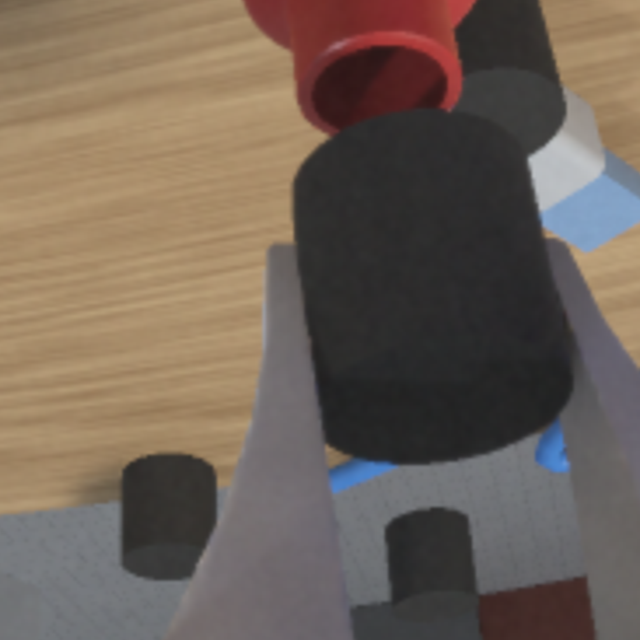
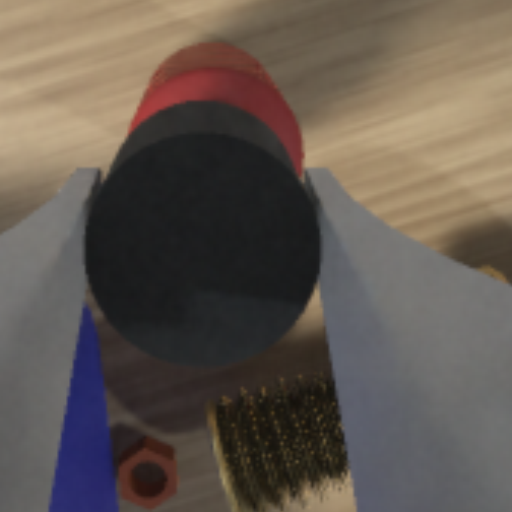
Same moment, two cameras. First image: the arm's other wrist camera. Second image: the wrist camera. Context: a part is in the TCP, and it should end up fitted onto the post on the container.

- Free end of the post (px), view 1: (380, 92)
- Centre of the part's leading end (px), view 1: (410, 184)
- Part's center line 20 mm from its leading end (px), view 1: (440, 393)
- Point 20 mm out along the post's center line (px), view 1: (406, 281)
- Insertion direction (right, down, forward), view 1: [0.00, -0.71, 0.71]
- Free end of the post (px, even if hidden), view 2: (216, 179)
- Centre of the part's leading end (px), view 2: (202, 194)
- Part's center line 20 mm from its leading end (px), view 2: (202, 247)
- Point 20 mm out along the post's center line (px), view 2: (219, 224)
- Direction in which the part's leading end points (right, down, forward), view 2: [0.00, -0.05, 1.00]
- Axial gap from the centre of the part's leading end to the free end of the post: 10 mm
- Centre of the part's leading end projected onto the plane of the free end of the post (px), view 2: (202, 174)
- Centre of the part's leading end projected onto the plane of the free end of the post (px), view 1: (397, 96)

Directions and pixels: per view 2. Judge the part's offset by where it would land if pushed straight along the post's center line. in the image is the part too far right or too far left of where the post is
too far left

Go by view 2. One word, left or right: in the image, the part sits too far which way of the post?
left

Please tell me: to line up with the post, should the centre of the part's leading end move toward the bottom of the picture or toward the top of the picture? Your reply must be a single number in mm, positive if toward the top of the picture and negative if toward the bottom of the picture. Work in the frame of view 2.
-1

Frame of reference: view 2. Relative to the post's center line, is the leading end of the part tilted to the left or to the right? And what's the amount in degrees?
0°
